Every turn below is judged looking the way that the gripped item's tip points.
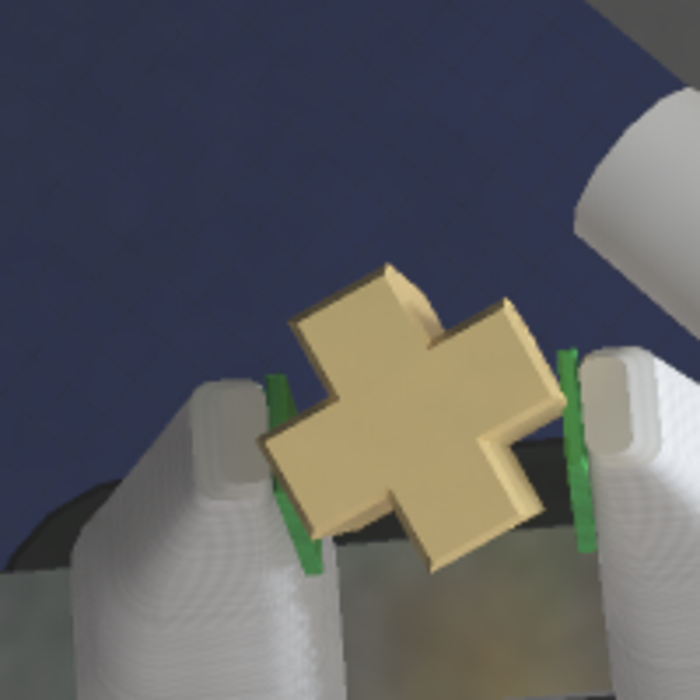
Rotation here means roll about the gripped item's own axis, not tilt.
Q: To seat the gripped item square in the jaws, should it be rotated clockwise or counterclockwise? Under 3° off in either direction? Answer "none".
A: Counterclockwise
